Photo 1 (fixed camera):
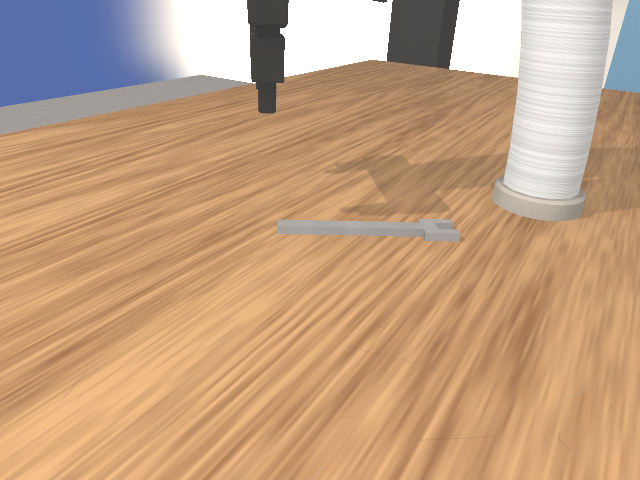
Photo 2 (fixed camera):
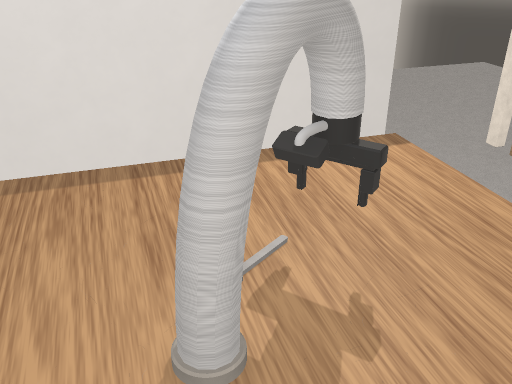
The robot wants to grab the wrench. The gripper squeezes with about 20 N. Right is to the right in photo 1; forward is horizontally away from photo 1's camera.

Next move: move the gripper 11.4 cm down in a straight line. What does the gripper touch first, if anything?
The table
